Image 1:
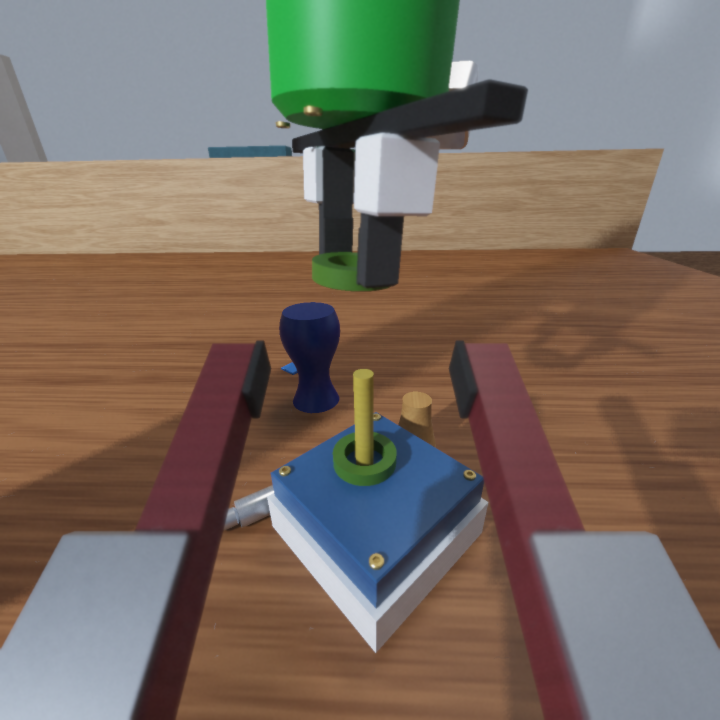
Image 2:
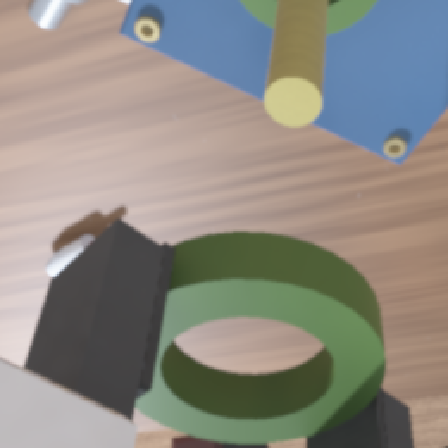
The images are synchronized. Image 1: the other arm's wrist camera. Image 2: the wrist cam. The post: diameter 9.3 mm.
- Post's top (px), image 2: (293, 102)
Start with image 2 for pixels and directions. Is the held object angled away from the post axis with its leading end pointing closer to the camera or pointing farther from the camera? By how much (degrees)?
Farther, 2°
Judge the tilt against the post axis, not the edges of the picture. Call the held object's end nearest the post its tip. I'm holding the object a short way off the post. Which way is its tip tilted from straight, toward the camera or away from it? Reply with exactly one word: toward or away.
away
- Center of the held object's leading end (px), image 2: (250, 325)
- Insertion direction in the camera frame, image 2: [0.05, -0.79, 0.61]
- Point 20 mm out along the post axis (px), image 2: (284, 187)
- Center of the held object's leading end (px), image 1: (353, 279)
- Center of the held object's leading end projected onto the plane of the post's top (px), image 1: (356, 374)
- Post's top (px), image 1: (363, 373)
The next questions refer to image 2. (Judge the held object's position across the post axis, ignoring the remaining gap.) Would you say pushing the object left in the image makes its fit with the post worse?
Yes
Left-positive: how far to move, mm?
-2.6 mm
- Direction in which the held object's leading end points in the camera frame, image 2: [-0.02, -0.77, 0.63]
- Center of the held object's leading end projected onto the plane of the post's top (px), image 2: (275, 111)
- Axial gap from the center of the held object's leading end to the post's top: 43.9 mm
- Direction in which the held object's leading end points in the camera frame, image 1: [-0.06, 0.89, 0.46]
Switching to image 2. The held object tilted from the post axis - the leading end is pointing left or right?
Left
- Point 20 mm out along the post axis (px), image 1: (362, 333)
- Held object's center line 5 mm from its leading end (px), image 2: (249, 356)
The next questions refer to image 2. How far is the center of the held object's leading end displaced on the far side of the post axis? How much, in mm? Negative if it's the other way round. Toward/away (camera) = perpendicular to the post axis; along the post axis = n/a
2.1
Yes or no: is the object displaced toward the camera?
No
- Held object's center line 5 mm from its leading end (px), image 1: (354, 267)
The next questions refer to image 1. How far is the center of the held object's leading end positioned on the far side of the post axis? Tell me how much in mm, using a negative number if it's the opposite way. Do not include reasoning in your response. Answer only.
-0.7
